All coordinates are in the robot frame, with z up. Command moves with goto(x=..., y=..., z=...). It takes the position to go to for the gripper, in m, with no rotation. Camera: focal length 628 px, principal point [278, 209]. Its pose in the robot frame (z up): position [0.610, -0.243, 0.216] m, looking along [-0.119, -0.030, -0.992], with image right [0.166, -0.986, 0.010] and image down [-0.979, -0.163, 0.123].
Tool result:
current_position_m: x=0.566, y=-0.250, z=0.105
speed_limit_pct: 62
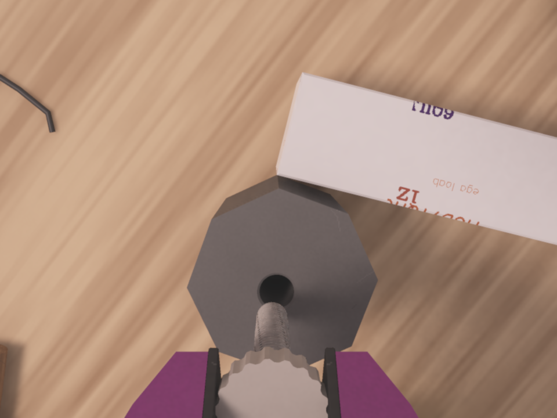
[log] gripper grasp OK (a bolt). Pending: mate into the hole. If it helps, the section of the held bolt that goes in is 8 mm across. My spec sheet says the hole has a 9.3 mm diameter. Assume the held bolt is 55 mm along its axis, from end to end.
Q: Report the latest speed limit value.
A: 62%
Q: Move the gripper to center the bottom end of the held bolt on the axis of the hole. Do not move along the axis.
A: goto(x=0.570, y=-0.251, z=0.105)
